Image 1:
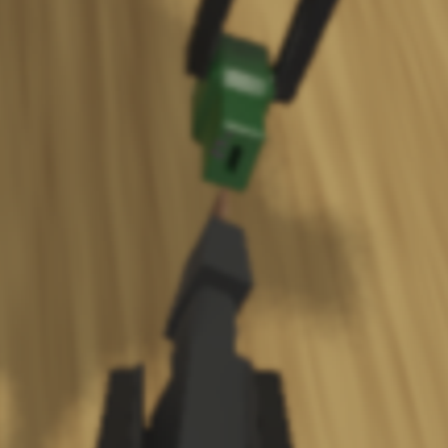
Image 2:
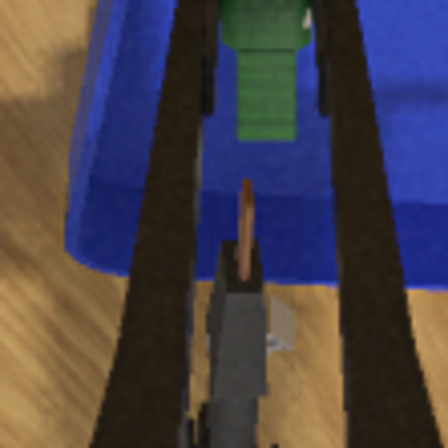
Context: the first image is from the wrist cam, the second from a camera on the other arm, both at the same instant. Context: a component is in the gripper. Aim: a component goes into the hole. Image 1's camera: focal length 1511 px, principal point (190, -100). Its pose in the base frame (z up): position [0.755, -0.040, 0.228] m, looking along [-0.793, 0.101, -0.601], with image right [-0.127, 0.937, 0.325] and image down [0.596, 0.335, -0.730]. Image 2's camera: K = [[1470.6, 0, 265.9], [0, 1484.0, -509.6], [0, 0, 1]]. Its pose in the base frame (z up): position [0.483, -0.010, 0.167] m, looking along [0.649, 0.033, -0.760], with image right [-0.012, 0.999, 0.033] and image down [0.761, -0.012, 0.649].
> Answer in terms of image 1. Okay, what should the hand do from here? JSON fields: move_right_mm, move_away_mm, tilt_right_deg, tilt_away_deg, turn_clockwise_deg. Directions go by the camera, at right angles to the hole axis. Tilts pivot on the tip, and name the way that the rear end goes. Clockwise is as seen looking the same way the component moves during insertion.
{"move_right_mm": 1.8, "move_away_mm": 0.5, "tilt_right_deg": 3, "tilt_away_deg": 1, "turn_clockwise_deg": -6}
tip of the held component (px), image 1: (219, 200)
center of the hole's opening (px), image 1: (233, 159)
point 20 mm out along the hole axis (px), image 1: (236, 246)
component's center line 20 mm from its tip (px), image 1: (209, 294)
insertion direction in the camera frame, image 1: [0.01, -0.32, 0.95]
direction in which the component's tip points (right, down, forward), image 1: [0.07, -0.30, 0.95]
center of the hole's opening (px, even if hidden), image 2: (266, 110)
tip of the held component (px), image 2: (248, 192)
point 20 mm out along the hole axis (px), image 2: (266, 260)
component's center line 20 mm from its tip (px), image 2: (237, 335)
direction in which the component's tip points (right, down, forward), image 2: [0.06, -0.93, -0.36]
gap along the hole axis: 10.8 mm
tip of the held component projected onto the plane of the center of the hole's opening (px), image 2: (247, 109)
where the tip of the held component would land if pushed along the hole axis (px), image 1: (218, 156)
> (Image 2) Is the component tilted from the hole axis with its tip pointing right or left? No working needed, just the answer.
right
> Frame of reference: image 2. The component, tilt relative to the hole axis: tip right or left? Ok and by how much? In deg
4° right
